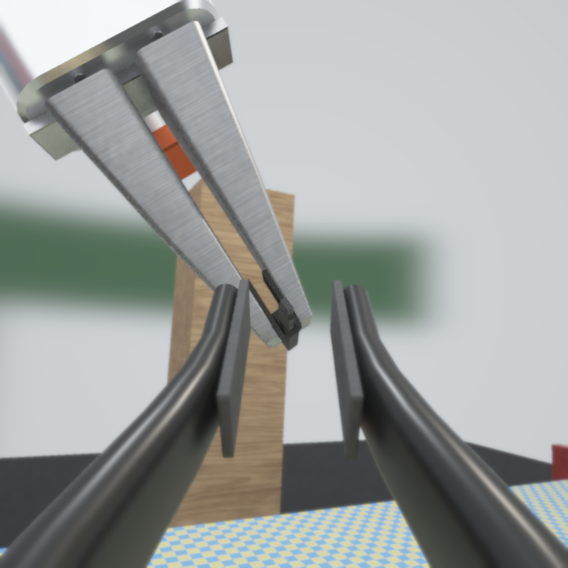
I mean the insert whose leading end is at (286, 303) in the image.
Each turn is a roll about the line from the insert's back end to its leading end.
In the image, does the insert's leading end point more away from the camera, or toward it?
Toward
